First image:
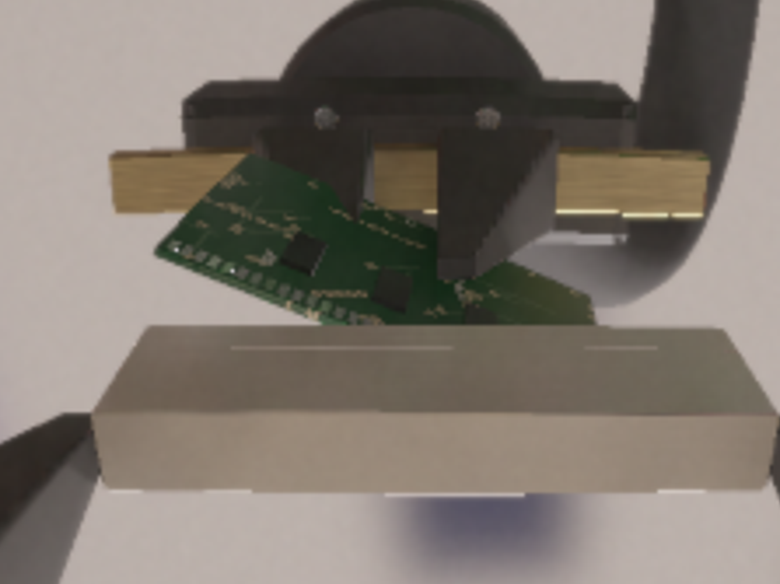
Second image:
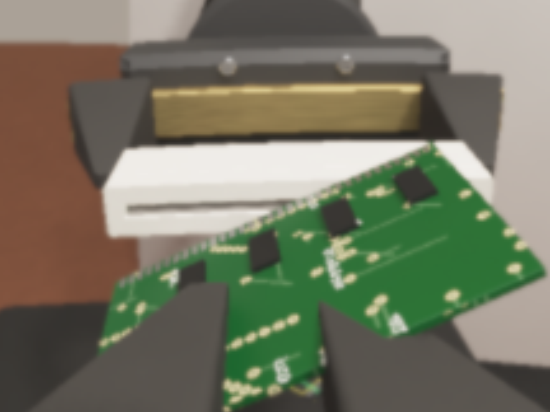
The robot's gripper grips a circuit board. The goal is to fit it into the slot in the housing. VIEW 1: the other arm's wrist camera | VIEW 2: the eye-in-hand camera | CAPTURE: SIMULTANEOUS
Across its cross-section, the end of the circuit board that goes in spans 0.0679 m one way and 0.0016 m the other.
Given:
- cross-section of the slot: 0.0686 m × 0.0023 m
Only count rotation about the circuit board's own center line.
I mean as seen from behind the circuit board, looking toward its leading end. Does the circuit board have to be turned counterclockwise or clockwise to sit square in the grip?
clockwise
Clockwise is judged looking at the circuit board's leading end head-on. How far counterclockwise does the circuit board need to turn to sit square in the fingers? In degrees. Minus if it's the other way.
22.8
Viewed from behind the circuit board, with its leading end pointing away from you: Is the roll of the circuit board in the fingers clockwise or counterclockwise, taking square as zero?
counterclockwise
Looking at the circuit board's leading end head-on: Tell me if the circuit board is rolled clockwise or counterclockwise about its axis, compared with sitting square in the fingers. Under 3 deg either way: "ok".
clockwise
